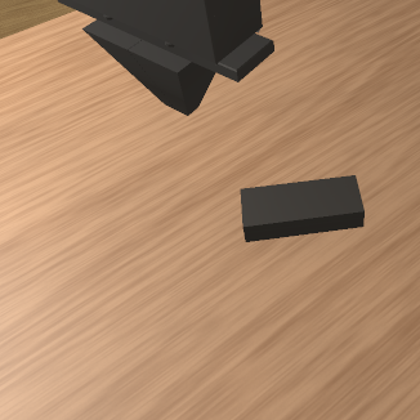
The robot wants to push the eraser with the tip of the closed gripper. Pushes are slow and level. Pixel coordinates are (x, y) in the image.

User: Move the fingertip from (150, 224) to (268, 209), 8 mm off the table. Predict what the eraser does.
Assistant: It slides along with almost no turn.
